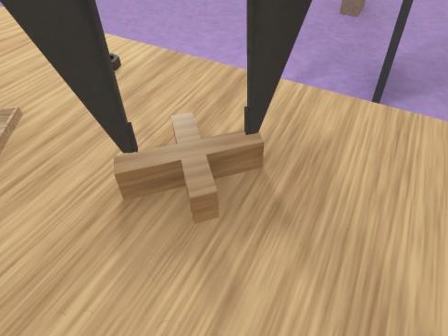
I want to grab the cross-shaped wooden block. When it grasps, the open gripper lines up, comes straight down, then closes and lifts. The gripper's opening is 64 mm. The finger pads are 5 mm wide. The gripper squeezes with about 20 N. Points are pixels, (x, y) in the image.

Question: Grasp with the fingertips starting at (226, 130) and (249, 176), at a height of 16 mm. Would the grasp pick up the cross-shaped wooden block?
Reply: Yes
